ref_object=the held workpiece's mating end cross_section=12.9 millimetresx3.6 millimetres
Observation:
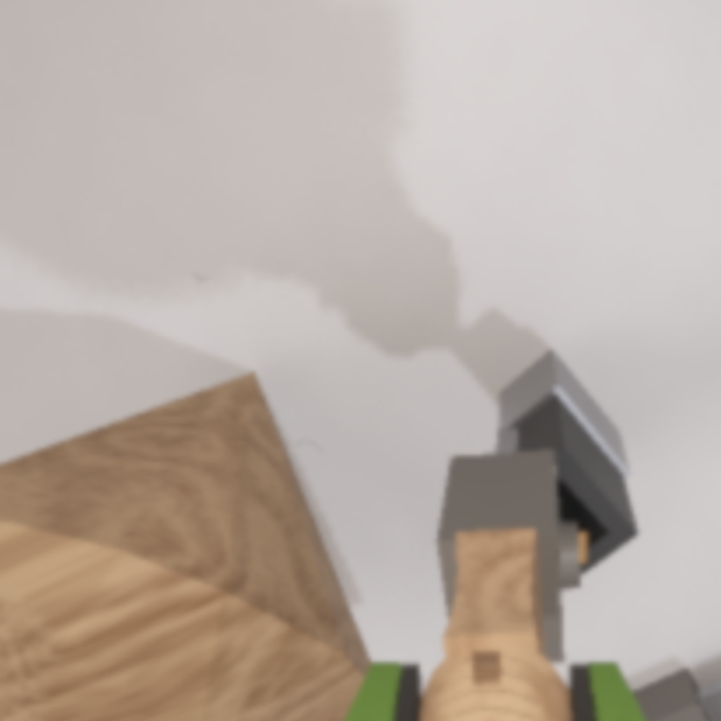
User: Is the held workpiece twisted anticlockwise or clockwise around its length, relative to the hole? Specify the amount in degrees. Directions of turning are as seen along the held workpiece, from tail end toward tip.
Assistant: 36° clockwise
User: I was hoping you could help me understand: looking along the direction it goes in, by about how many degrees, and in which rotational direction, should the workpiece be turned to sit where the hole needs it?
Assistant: 36° counterclockwise
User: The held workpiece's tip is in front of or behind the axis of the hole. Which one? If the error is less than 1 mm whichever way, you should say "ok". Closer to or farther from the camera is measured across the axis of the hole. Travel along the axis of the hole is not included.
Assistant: In front
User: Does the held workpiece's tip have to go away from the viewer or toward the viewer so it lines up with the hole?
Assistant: Away
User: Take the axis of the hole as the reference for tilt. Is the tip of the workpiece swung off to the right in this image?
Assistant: Yes.
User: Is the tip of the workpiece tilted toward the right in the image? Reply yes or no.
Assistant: yes
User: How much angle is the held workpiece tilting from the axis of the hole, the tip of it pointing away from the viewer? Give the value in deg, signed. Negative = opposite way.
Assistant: -1
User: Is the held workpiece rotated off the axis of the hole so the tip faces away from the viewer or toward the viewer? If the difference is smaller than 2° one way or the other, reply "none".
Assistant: none
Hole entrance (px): [574, 514]
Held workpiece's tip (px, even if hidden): [510, 461]
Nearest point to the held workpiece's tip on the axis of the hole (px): [574, 514]
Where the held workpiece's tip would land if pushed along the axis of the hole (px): [510, 461]
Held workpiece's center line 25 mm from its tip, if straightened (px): [512, 526]
